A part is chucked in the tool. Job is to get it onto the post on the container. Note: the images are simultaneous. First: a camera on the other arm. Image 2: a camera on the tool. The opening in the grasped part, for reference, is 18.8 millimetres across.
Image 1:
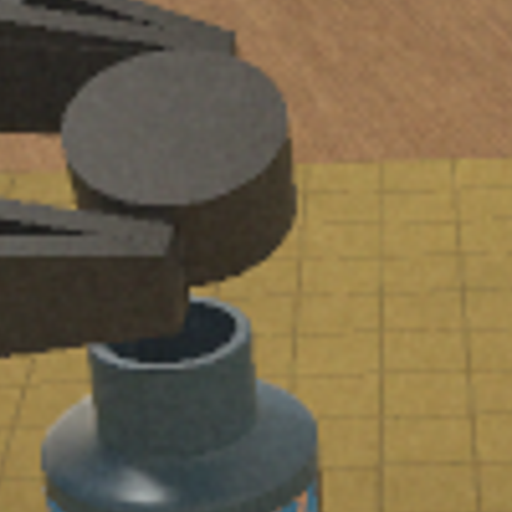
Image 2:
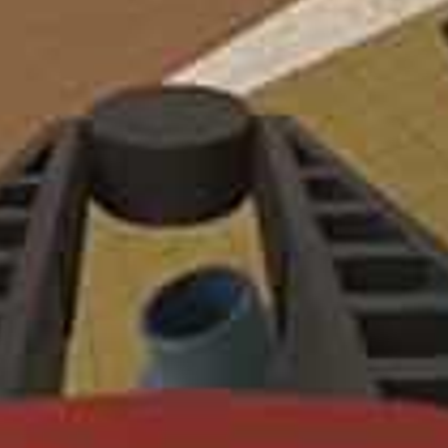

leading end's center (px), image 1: (189, 209)
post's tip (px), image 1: (168, 331)
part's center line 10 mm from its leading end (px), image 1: (177, 136)
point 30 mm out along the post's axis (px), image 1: (141, 62)
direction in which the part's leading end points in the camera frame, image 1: [0.02, 0.61, 0.79]
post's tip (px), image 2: (194, 303)
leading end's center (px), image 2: (170, 191)
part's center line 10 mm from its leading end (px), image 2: (168, 124)
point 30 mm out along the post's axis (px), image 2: (109, 125)
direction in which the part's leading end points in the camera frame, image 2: [0.05, 0.91, 0.40]
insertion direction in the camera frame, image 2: [0.40, 0.83, 0.40]
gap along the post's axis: 16 mm
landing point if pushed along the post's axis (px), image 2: (211, 278)
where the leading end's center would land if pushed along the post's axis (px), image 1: (202, 345)
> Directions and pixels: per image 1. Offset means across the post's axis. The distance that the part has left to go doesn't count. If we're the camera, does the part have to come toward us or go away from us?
away from us
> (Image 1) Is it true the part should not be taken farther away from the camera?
No
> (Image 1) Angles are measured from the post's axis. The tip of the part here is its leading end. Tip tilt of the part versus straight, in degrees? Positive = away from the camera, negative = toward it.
+21°
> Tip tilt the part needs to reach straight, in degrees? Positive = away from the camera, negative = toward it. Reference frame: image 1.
-21°
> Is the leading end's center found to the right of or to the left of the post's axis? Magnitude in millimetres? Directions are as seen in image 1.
right, 3 mm
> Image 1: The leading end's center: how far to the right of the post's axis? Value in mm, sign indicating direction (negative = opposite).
3
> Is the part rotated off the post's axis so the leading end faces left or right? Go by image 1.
right
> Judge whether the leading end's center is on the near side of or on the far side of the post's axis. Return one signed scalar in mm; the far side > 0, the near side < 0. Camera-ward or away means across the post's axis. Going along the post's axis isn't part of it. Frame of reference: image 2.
4
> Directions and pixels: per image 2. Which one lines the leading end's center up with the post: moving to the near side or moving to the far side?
near side
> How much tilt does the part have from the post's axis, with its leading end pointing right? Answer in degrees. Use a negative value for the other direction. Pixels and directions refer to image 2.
-21
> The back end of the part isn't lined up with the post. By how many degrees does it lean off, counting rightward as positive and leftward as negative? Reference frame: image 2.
+21°
